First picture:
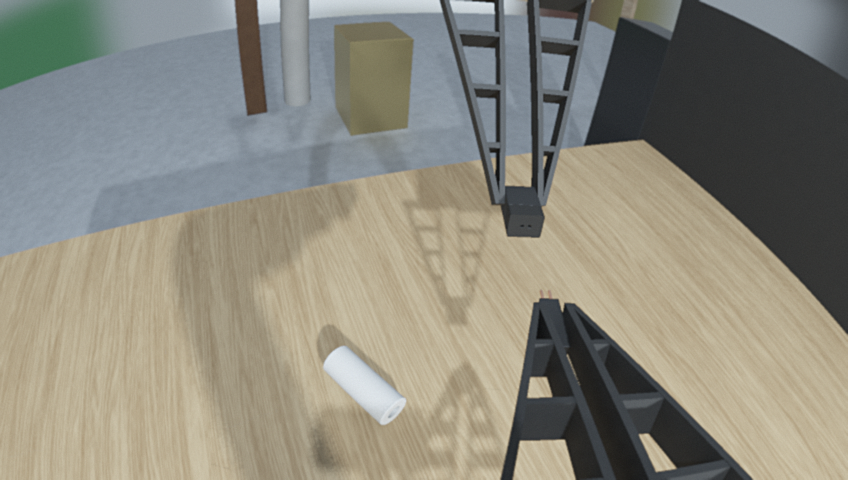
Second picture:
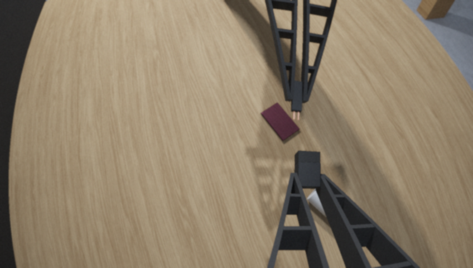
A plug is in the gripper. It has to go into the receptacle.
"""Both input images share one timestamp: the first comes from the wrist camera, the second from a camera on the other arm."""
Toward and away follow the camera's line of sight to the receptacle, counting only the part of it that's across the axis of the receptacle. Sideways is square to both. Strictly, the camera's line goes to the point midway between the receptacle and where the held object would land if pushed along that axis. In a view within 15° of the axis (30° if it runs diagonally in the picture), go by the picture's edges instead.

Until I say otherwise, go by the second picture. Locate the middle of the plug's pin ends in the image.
(296, 119)
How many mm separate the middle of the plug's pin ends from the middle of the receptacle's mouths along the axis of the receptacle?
29.5 mm
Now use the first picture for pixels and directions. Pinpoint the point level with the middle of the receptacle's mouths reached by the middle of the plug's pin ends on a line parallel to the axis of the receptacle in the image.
(533, 244)
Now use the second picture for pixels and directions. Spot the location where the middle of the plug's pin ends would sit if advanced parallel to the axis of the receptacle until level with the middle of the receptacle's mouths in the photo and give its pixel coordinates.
(296, 156)
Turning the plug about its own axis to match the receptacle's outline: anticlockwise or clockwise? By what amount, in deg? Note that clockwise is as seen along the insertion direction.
clockwise, 1°
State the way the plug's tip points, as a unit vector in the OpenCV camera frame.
[-0.11, 0.96, -0.26]
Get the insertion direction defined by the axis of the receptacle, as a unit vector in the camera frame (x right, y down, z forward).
[-0.08, 0.94, -0.34]
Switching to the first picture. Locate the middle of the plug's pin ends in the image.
(545, 290)
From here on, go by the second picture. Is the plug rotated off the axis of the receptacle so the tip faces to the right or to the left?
left
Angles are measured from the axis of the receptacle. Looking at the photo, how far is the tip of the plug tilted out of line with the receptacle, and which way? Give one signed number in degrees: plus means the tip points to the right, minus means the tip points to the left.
-3°
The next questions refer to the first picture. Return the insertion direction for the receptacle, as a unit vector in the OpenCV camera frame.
[0.03, -0.63, 0.78]
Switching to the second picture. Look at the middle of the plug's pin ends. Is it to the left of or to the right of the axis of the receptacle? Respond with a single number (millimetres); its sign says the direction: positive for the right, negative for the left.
-7.9
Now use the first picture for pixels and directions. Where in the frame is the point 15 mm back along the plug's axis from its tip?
(551, 316)
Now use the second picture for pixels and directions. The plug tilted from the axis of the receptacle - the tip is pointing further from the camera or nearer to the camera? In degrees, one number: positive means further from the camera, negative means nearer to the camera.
4
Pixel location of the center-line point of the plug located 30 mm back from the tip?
(296, 84)
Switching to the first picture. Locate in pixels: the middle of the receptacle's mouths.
(525, 226)
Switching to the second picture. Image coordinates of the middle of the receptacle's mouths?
(307, 153)
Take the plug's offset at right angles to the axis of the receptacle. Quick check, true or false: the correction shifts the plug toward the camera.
True
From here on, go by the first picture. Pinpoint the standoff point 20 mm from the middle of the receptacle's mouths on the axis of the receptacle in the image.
(533, 256)
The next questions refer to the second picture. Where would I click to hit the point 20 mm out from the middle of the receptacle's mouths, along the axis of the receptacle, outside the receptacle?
(306, 126)
